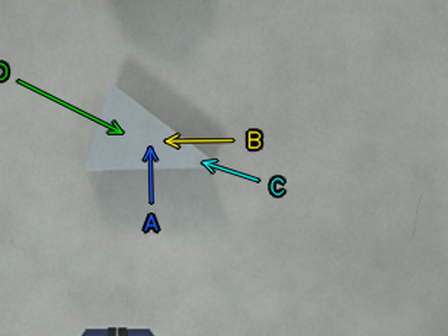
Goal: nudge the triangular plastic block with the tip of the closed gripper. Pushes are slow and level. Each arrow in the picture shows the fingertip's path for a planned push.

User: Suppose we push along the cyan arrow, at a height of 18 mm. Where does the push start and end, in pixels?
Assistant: From (258, 180) to (203, 162)

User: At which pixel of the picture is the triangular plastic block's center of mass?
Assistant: (137, 142)

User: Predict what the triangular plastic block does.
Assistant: It slides along with almost no turn.
